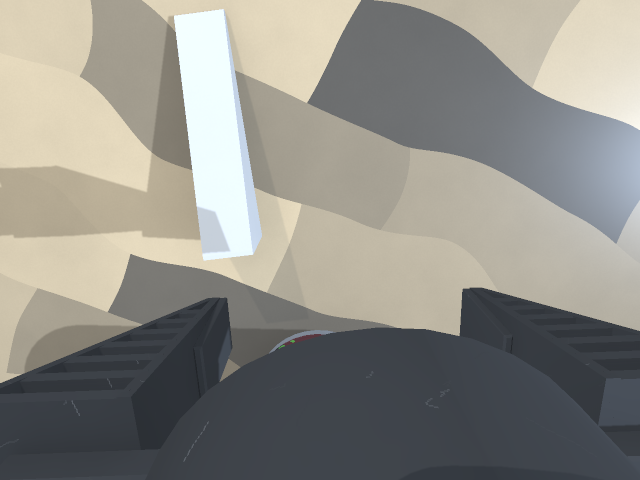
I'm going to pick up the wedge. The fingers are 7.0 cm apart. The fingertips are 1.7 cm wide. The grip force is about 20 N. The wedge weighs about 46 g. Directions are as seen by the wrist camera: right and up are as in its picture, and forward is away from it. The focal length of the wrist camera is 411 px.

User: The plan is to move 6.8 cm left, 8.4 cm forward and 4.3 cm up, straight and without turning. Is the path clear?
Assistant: Yes.

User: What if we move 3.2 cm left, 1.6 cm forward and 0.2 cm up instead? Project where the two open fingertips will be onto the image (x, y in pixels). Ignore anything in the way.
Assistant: [147, 306] and [350, 298]

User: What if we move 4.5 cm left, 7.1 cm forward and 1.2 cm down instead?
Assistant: [167, 318] and [314, 312]
